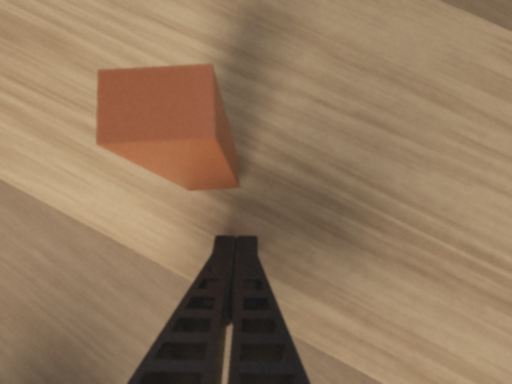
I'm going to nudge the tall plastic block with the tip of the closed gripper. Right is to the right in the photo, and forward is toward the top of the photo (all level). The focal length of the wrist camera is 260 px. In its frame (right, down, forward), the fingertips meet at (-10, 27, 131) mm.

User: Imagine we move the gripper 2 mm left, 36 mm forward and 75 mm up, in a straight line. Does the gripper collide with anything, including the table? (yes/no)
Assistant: yes
